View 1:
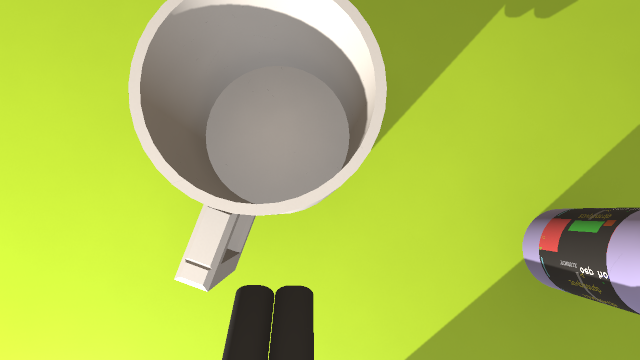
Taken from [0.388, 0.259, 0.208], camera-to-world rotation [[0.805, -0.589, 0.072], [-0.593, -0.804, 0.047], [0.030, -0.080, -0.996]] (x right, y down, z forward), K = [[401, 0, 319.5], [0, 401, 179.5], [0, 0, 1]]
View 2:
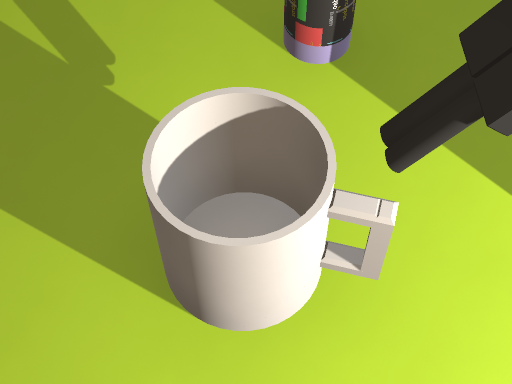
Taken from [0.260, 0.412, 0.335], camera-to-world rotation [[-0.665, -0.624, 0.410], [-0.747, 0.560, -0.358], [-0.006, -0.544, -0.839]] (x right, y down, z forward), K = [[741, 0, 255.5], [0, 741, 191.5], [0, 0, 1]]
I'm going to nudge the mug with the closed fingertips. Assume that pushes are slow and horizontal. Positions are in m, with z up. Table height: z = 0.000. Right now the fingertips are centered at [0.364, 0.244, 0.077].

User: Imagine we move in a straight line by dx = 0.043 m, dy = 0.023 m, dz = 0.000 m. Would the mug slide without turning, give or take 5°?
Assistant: No

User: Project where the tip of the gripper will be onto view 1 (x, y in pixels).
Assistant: [340, 157]

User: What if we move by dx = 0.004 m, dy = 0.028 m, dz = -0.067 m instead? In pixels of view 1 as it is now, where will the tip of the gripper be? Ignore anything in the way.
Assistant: [259, 215]

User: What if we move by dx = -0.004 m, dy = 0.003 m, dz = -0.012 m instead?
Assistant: [262, 286]

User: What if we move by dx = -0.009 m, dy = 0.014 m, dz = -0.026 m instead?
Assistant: [239, 264]

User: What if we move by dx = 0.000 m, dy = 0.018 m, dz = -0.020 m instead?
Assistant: [250, 243]

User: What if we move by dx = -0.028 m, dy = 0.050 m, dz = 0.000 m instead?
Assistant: [111, 220]

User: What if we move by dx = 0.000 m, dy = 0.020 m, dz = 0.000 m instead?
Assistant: [238, 243]
